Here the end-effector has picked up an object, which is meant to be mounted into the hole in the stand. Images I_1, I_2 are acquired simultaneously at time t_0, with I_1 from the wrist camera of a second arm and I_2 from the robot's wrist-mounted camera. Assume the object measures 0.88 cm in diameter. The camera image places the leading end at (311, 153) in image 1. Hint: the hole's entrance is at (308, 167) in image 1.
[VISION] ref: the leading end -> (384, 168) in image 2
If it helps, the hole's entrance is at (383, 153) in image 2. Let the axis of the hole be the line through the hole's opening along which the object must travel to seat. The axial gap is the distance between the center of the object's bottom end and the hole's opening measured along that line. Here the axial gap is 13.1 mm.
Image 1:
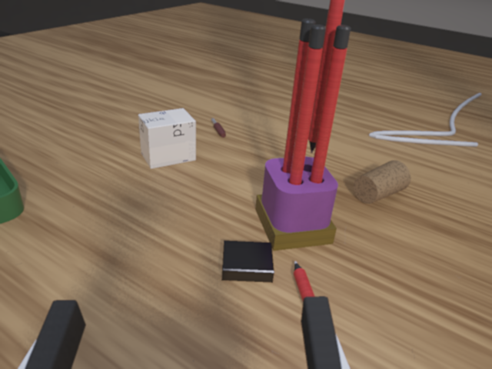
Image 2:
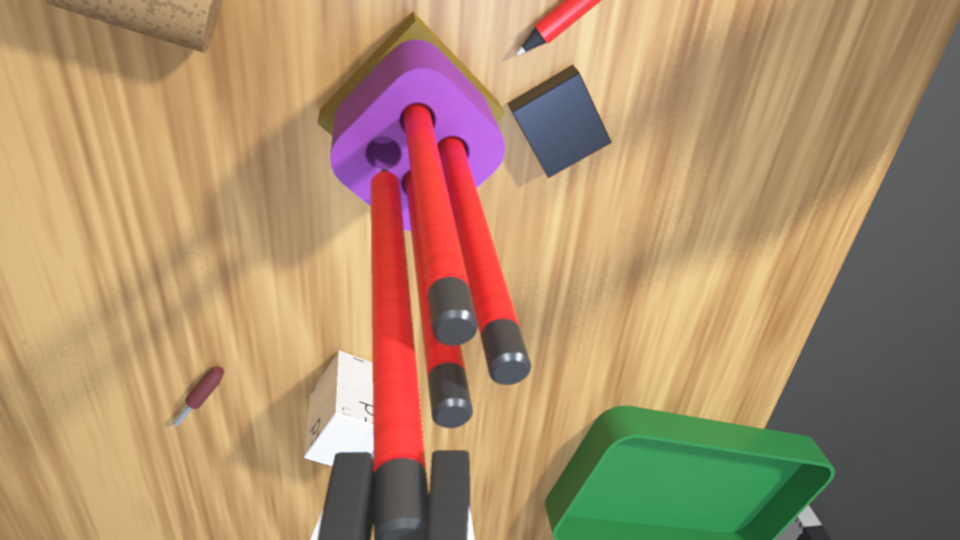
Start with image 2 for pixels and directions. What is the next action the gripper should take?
It's lined up and straight, so push it straight in.
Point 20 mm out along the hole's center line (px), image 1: (312, 144)
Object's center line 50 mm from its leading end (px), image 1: (322, 89)
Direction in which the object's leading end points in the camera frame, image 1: [-0.06, 0.85, 0.53]
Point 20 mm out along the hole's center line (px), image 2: (384, 180)
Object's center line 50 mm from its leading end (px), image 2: (388, 252)
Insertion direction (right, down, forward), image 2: [-0.15, -0.56, 0.82]
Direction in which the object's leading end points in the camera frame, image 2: [-0.14, -0.56, 0.82]
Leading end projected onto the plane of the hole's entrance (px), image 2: (383, 151)
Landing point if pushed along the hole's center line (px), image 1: (309, 168)
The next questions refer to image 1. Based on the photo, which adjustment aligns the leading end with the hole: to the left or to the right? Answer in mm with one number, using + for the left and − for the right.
0.7
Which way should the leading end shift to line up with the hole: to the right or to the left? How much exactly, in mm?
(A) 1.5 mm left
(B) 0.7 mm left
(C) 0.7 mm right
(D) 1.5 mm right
B
